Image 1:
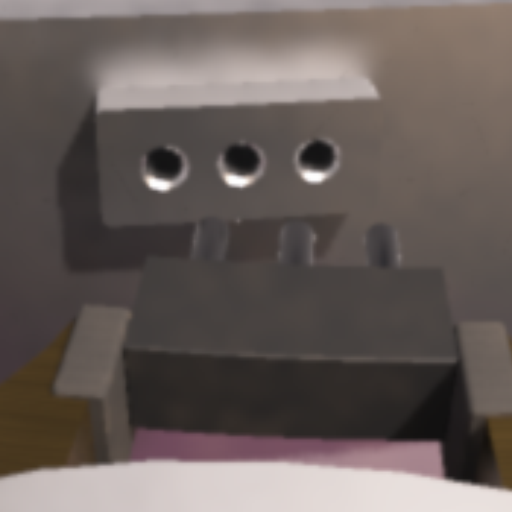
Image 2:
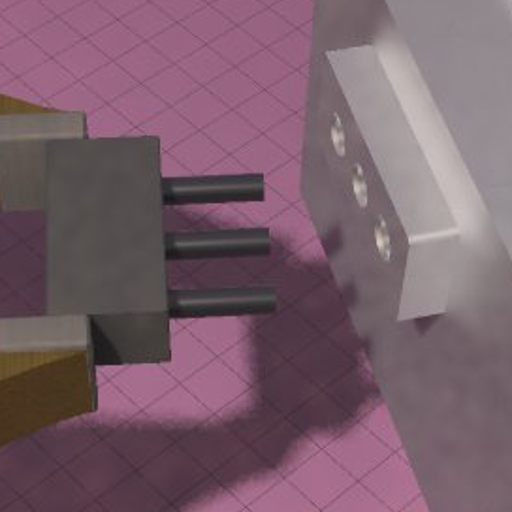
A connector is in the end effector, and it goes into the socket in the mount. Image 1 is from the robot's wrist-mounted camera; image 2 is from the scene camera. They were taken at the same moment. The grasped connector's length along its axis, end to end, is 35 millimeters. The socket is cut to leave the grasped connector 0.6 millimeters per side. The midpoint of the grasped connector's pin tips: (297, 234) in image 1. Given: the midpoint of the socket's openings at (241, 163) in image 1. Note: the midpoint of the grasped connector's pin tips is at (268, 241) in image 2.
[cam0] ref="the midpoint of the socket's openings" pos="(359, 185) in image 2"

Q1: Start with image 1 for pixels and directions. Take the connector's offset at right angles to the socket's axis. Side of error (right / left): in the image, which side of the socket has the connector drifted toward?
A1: Right
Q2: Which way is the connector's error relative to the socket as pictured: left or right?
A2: Right
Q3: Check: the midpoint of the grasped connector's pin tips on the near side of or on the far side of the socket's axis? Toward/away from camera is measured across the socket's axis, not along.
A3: Far side
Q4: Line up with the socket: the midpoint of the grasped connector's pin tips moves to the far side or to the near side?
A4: Near side
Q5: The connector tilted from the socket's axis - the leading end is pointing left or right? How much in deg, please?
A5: 12 deg right
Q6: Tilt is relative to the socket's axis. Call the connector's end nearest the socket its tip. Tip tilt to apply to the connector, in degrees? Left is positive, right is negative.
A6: +12°
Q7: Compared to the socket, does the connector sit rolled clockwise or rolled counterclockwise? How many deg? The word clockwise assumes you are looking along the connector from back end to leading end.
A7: 0 deg
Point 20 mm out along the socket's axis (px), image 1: (260, 230)
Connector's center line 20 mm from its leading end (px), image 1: (292, 319)
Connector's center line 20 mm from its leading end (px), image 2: (145, 247)
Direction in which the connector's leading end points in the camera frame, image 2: [1.00, -0.05, 0.06]
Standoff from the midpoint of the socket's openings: 17.0 mm
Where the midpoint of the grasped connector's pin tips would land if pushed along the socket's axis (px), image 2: (368, 222)
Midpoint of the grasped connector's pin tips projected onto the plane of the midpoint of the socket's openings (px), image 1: (278, 178)
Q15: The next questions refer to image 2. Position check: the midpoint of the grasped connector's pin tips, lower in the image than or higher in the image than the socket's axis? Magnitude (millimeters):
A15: 6.3 mm lower
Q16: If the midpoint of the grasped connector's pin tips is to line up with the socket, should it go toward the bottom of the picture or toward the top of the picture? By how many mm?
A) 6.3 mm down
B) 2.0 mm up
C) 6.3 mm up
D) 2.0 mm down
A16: C
